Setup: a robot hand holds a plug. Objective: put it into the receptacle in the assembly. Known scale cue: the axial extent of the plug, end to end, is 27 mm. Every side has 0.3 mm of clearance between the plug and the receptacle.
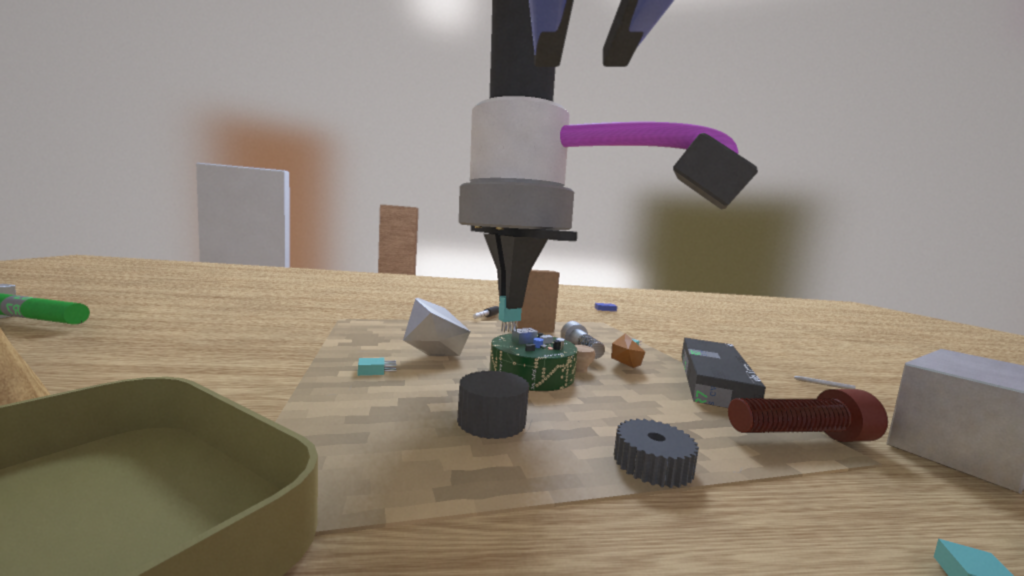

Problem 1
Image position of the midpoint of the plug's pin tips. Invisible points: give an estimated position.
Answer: [509, 331]

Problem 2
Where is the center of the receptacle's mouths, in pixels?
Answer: [525, 330]

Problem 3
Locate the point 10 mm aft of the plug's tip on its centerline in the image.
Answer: [509, 318]

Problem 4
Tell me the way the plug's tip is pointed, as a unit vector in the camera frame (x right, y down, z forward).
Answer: [-0.05, 0.99, 0.16]

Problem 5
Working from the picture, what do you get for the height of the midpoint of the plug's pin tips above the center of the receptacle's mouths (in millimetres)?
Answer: 1.3

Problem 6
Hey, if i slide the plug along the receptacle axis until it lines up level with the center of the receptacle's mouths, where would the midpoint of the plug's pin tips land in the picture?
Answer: [508, 332]

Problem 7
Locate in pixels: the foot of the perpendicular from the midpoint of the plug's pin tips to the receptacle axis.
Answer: [525, 328]

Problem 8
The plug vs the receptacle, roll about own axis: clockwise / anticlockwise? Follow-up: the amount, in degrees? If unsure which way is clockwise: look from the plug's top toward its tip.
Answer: Unclear from this view: probably between 6.0 degrees clockwise and 24.0 degrees anticlockwise. I'd look again from closer, or from another side.

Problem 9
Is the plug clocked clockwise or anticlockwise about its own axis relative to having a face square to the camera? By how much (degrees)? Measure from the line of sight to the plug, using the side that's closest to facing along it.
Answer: Hard to tell from this view: somewhere between 9.0 degrees anticlockwise and 40.0 degrees anticlockwise. I'd look again from closer, or from another side.

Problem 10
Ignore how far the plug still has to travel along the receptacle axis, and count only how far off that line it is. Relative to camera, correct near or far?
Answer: Far

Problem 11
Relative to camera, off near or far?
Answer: Near

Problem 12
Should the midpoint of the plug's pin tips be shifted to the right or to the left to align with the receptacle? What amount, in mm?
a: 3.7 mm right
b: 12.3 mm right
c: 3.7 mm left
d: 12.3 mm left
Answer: b

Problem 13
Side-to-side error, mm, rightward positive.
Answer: -12.3 mm
